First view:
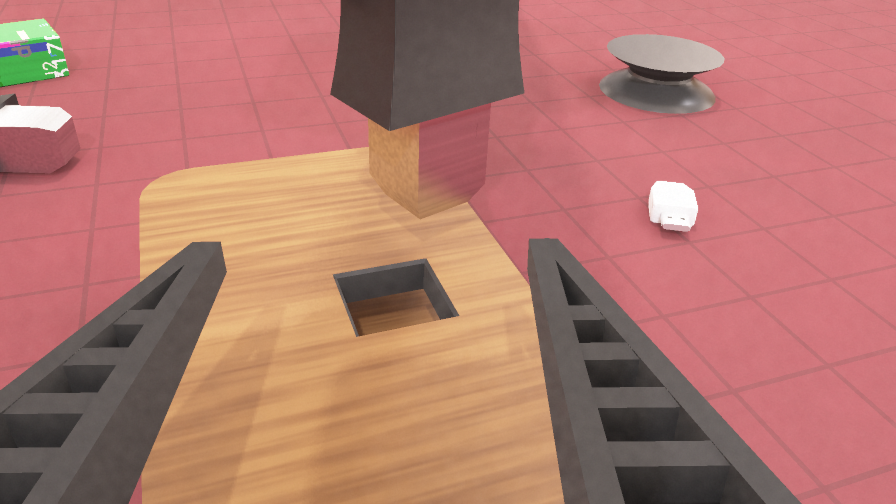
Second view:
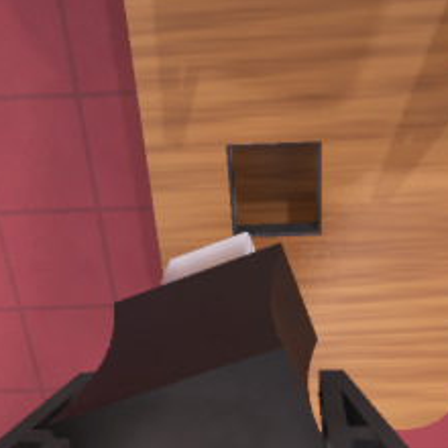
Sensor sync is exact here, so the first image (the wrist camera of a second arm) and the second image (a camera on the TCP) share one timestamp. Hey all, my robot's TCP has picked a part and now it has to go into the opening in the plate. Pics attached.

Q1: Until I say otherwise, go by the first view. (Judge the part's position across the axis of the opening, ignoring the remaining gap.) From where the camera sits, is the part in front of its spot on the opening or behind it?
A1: behind
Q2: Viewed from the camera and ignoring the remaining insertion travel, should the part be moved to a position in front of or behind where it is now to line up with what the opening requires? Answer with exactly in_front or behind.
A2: in_front
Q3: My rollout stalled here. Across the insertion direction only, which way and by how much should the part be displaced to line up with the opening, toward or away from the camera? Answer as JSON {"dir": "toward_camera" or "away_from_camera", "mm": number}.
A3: {"dir": "toward_camera", "mm": 16}
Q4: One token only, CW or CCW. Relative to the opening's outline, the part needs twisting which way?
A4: CW
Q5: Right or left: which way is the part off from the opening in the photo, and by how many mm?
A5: Right, 6 mm
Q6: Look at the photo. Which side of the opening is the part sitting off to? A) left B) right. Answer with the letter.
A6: B
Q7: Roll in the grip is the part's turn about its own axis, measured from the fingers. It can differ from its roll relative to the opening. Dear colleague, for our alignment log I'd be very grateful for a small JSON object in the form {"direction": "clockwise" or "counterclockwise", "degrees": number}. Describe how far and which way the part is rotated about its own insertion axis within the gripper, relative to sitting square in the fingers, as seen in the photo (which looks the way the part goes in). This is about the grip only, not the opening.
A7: {"direction": "counterclockwise", "degrees": 20}
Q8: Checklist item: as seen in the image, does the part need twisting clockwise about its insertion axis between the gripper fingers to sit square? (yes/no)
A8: Yes
